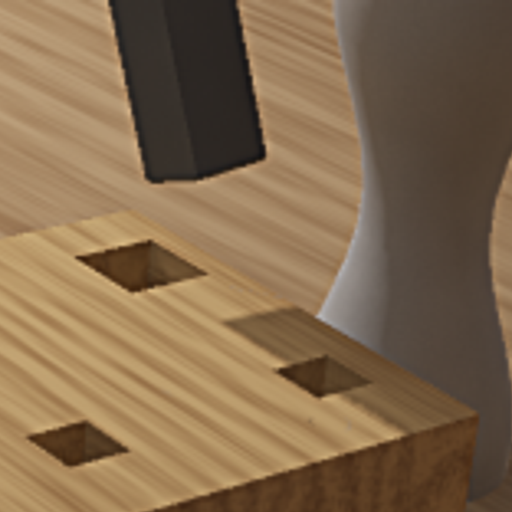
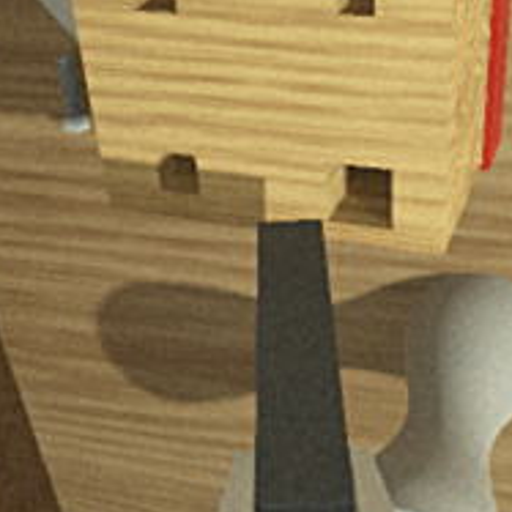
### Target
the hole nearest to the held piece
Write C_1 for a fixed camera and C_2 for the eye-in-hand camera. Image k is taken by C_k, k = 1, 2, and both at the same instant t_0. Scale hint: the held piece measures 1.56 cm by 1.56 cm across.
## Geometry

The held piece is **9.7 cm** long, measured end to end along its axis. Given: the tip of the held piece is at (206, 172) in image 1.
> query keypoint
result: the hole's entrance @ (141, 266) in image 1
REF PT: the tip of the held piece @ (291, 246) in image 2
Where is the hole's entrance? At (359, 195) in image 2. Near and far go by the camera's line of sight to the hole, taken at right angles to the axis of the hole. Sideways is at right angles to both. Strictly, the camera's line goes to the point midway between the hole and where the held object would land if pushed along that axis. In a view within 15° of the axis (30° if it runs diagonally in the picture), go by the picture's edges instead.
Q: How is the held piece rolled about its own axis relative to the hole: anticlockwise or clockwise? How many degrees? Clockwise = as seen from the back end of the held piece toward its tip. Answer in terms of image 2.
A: 0°
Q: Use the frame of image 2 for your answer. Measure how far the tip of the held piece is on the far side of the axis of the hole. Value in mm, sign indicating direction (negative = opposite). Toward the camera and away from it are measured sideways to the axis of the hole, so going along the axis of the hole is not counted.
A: 9.1
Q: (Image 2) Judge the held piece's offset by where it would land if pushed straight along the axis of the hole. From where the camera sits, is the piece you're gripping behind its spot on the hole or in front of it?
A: Behind
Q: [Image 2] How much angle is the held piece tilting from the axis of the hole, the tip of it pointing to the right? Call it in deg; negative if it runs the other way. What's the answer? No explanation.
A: -17
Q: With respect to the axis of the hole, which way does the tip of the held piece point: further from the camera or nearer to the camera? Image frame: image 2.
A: Further
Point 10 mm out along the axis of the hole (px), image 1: (145, 213)
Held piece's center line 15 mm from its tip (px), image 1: (189, 85)
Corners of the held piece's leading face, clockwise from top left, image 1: (152, 183), (214, 164), (262, 161), (199, 181)
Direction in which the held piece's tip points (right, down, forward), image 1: [0.21, 0.90, 0.37]
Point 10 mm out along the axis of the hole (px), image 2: (347, 215)
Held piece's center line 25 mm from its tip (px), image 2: (294, 300)
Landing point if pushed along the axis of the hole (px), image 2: (318, 204)
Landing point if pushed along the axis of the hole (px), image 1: (197, 284)
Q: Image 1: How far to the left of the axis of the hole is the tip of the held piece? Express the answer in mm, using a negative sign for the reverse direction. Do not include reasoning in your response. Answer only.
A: -10.4
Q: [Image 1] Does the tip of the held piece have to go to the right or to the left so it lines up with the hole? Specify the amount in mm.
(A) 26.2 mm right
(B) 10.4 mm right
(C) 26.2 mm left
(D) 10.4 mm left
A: D
